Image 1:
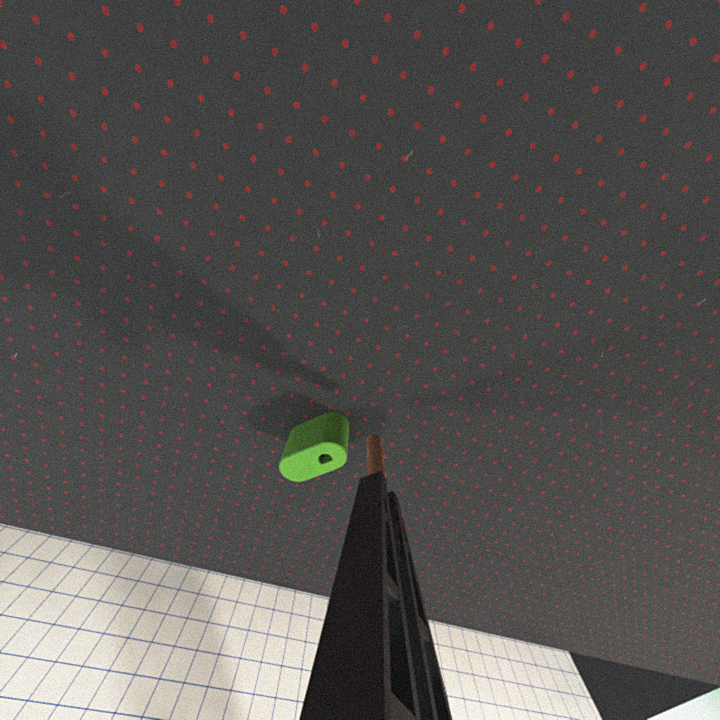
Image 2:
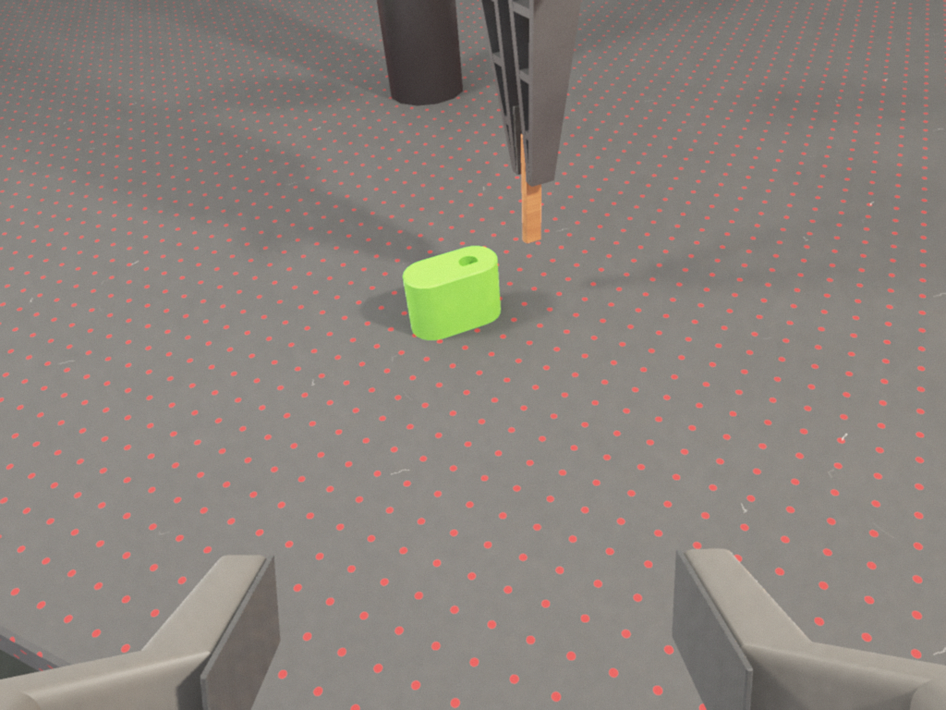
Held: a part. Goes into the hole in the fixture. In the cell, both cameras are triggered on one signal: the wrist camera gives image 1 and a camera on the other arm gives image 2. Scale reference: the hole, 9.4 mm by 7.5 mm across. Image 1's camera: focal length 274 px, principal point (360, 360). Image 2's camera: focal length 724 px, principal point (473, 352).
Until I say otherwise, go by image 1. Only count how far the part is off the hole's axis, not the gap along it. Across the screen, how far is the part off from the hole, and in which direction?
29 mm to the right
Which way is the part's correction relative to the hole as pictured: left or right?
Left
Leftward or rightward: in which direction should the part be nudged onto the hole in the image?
Leftward
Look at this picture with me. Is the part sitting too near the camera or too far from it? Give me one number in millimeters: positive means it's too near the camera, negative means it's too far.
+19 mm
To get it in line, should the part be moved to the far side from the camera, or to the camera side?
To the far side from the camera, 19 mm.
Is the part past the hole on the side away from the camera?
No
